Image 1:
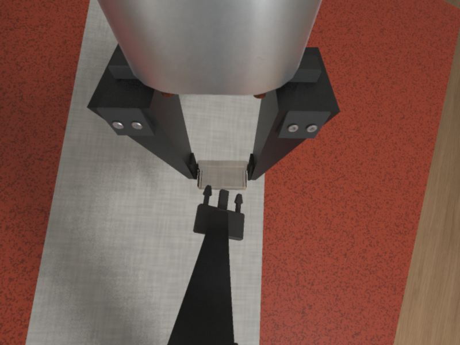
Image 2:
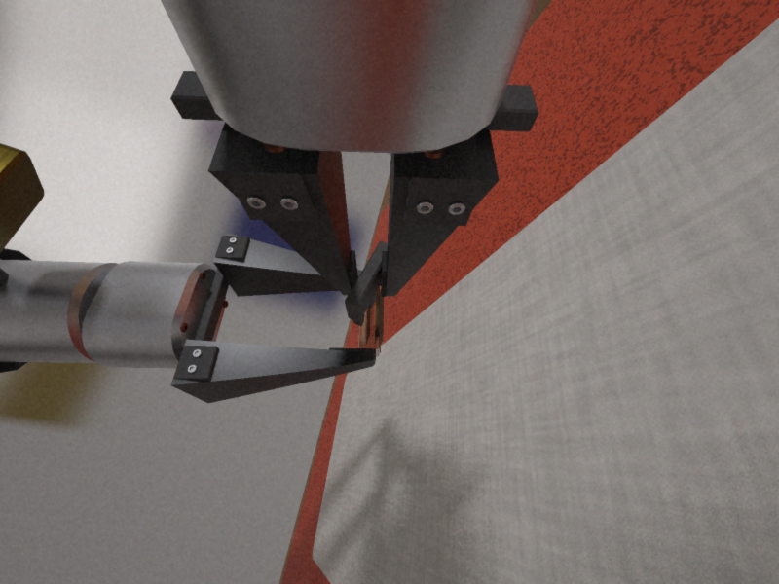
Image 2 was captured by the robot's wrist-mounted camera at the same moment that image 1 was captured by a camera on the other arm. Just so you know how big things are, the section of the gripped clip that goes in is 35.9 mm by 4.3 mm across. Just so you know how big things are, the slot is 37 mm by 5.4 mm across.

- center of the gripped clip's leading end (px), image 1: [224, 190]
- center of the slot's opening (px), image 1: [222, 188]
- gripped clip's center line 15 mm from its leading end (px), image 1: [222, 207]
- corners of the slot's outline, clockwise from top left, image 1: [200, 187], [243, 187], [243, 189], [201, 188]
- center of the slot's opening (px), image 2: [375, 308]
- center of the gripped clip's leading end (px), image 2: [370, 302]
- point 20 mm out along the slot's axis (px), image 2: [380, 291]
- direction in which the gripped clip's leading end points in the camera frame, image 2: [-0.04, 0.43, 0.90]
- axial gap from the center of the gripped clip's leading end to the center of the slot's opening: 2.7 mm
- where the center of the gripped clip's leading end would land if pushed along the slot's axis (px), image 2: [370, 304]
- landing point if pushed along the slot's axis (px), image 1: [224, 187]
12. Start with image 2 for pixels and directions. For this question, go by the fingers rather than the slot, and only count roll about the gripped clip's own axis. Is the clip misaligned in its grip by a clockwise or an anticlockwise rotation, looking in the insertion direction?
Clockwise
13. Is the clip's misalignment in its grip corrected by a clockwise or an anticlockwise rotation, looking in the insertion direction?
Anticlockwise
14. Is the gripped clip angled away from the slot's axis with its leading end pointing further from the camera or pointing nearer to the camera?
further
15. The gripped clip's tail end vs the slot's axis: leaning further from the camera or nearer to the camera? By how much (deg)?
nearer, 7 degrees
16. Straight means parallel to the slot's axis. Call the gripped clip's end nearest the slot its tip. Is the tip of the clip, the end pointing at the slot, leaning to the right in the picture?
Yes
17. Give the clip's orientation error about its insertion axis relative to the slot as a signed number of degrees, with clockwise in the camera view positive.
25°
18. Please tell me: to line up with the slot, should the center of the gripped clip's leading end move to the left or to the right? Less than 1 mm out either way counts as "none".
right
